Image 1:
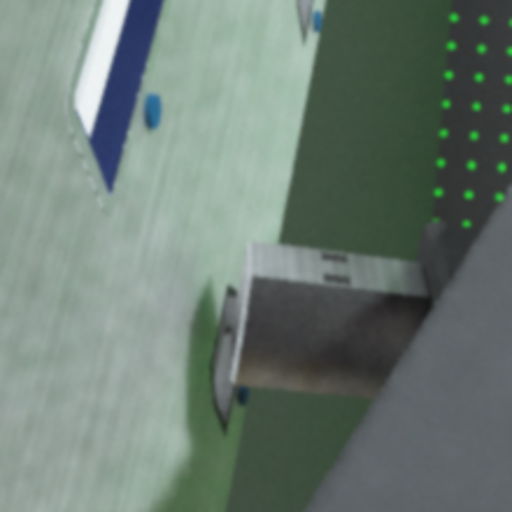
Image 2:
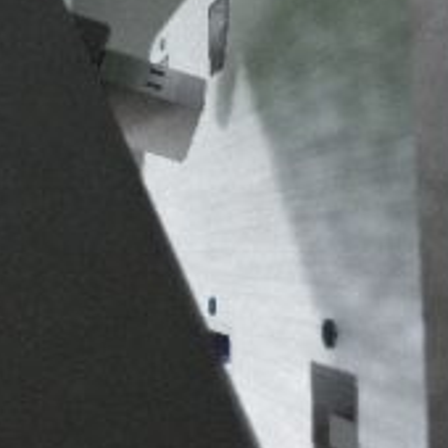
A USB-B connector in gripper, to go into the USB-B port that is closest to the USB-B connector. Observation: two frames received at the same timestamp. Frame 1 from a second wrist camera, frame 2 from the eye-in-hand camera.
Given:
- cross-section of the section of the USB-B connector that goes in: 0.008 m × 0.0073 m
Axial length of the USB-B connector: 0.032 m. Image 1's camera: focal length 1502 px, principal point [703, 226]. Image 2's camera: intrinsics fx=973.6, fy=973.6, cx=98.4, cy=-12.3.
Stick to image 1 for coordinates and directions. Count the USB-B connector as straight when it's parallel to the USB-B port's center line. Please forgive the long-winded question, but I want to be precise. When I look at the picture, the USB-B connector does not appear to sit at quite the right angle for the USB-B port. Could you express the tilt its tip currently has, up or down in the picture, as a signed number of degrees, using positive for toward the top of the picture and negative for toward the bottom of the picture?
+3°
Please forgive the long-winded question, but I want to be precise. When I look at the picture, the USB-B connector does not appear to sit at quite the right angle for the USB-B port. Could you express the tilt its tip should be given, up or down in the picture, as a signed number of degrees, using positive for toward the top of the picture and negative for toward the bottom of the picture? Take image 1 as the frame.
-3°
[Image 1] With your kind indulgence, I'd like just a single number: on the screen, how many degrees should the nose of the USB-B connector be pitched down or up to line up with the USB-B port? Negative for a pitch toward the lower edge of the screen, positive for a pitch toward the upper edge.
-3°
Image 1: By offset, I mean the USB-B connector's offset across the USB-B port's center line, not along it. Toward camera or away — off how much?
10.2 mm toward the camera.
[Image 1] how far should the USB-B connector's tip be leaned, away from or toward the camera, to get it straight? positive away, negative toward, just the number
+15°
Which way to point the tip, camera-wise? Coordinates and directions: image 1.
Away from the camera.
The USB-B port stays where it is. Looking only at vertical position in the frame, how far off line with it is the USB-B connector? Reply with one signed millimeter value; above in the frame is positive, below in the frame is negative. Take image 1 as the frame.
+3.2 mm
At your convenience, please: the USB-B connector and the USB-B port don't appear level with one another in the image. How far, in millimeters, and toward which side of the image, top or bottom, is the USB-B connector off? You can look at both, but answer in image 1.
Toward the top, 3.2 mm
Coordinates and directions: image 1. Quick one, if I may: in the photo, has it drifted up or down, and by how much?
Up, 3.2 mm
